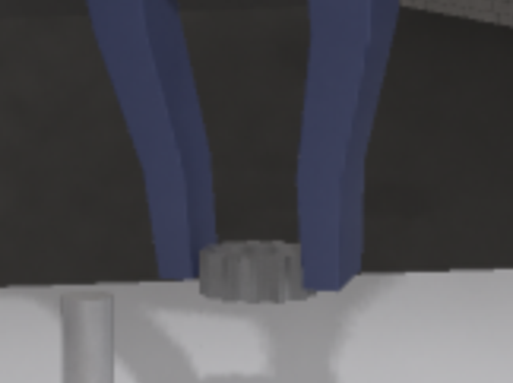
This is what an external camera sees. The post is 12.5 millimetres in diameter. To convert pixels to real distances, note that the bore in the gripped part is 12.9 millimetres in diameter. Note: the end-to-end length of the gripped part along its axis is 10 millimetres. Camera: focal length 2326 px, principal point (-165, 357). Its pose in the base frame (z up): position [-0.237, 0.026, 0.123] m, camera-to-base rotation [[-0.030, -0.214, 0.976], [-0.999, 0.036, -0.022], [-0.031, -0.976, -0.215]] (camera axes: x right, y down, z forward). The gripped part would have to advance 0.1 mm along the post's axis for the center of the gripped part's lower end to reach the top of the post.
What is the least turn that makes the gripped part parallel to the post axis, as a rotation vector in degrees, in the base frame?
[0, 0, 0]
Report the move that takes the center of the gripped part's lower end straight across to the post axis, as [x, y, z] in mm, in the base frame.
[5.1, 39.8, 0.0]
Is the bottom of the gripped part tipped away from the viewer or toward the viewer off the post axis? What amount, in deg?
0.0 deg
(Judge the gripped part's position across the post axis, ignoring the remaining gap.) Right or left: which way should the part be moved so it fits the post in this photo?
left
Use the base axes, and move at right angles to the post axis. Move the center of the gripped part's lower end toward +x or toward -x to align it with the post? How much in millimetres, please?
Hard to tell from this view: somewhere between 2.0 mm -x and 12.0 mm +x. A closer look or another angle would help.
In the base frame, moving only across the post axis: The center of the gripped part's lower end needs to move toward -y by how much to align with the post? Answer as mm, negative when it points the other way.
-39.8
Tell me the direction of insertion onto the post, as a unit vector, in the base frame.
[0.00, 0.00, -1.00]
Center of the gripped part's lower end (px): (259, 293)
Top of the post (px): (87, 295)
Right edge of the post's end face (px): (113, 295)
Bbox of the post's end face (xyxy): [60, 290, 113, 300]
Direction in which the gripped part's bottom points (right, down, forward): [0.03, 0.98, 0.22]
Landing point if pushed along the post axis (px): (259, 293)
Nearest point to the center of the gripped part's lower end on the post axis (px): (87, 295)
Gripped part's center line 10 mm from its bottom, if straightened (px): (259, 251)
